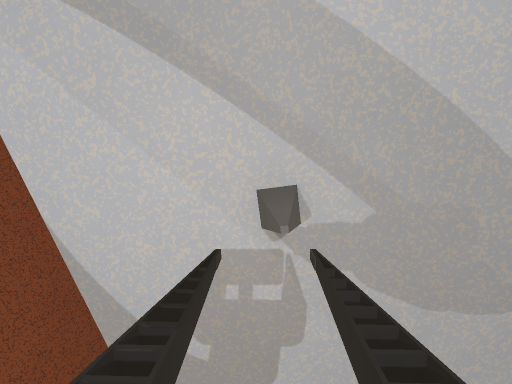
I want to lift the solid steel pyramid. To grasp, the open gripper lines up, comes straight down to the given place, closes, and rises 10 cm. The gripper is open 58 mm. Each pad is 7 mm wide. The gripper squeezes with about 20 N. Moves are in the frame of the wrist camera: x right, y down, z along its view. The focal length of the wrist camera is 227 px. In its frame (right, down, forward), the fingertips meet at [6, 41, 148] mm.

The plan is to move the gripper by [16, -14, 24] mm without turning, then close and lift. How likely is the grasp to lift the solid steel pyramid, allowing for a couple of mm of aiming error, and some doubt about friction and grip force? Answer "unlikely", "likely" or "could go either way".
could go either way

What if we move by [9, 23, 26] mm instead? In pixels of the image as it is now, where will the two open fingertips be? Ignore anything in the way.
[238, 274] and [314, 274]

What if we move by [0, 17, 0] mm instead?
[221, 279] and [309, 279]
